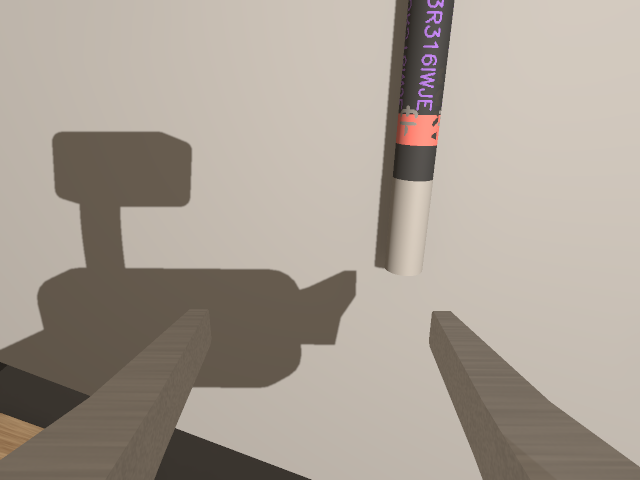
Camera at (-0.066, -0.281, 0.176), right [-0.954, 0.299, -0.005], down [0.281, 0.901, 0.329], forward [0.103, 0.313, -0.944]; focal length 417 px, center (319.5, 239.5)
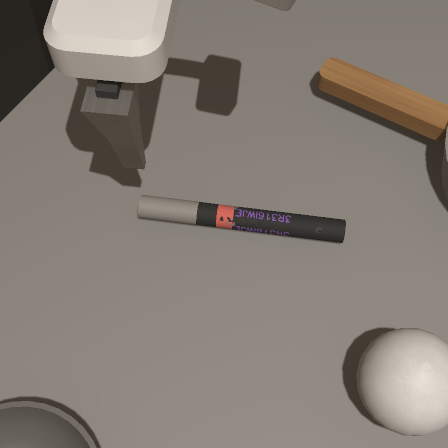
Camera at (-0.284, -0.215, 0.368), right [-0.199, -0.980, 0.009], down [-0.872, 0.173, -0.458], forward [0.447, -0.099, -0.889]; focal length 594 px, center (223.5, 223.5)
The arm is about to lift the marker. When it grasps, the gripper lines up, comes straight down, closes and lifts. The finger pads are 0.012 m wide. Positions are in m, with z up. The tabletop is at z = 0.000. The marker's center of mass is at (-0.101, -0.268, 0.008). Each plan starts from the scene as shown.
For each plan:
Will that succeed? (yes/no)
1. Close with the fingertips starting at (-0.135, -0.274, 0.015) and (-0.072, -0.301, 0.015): no
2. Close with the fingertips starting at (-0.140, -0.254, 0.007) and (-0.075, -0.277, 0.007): yes
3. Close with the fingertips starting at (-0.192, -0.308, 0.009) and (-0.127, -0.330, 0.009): no
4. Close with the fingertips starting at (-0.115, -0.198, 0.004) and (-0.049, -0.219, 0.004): yes
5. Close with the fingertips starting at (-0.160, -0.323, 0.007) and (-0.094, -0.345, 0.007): yes
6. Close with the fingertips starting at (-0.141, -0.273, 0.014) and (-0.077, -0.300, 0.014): no
